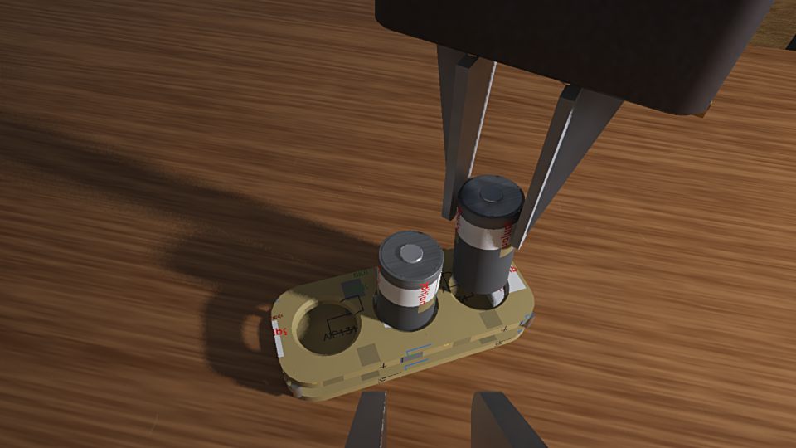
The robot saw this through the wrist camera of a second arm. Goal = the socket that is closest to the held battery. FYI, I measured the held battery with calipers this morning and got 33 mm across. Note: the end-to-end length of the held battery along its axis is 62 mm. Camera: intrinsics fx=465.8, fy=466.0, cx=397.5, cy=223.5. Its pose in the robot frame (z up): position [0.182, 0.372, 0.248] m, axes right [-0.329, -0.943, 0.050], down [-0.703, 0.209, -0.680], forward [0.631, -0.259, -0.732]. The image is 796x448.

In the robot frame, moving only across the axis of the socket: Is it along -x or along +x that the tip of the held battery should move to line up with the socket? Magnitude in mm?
3.2 mm -x
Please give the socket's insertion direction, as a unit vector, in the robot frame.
[0.00, 0.00, -1.00]
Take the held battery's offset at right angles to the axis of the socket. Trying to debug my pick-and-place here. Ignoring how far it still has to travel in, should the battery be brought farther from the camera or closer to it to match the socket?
Closer
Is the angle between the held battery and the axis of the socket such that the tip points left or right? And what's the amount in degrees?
5 degrees right
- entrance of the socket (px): [477, 283]
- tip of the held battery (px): [480, 271]
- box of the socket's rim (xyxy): [449, 261, 506, 307]
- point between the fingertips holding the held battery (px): [484, 226]
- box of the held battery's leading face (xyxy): [452, 250, 508, 294]
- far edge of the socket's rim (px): [483, 262]
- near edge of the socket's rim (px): [471, 305]
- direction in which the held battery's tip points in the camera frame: [0.04, 0.70, 0.72]
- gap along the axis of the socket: 6.7 mm
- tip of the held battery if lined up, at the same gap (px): [479, 276]
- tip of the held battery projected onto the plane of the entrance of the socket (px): [478, 278]
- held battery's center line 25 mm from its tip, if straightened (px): [488, 244]
